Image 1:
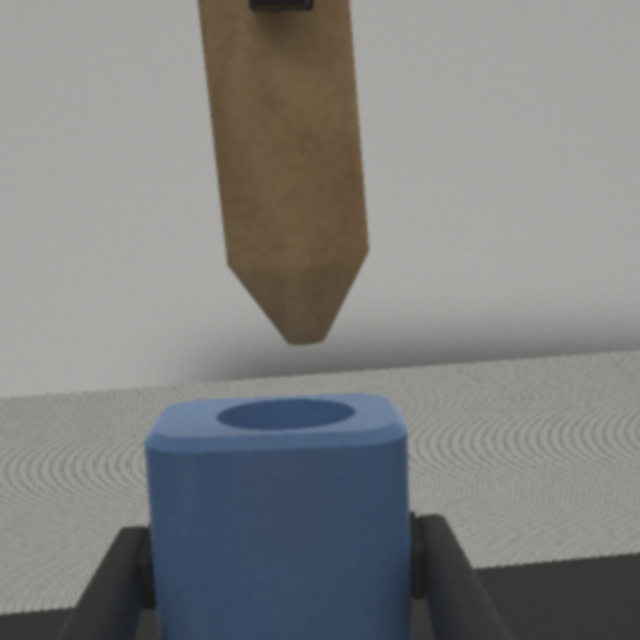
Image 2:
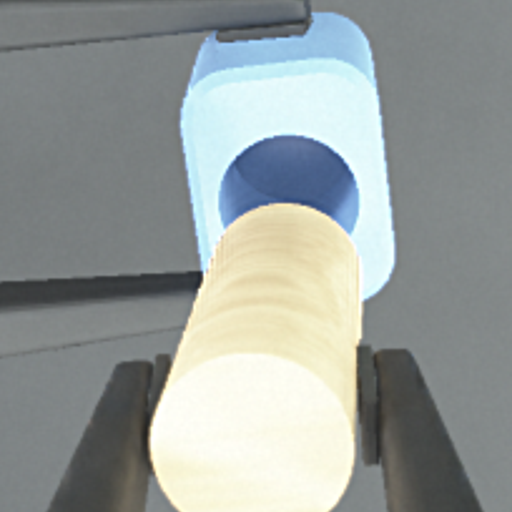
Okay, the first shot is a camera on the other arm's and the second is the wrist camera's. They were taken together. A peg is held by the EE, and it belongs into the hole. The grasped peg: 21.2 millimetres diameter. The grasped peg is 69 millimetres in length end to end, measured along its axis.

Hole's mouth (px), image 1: x=285, y=413
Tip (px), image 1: x=306, y=341
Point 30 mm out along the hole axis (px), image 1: x=276, y=215
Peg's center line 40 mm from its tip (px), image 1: x=279, y=65
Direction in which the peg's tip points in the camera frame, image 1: [0.09, 0.96, 0.28]
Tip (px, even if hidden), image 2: x=290, y=249
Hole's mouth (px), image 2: x=289, y=202
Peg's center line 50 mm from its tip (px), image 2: x=265, y=378
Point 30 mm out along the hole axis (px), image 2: x=285, y=273
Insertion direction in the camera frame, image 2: [0.01, -0.33, 0.95]
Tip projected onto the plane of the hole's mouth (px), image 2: x=291, y=224
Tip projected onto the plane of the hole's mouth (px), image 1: x=309, y=412
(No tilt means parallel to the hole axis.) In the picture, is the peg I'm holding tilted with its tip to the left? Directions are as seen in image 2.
No
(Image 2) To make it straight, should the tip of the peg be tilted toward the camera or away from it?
The tip should be tilted 3° toward the camera.
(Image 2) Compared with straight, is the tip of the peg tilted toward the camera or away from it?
The tip is tilted 3° away from the camera.
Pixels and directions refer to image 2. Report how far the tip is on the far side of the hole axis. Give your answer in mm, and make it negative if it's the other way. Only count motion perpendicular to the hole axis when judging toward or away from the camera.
3.5
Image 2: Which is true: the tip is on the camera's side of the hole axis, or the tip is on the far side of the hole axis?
Far side
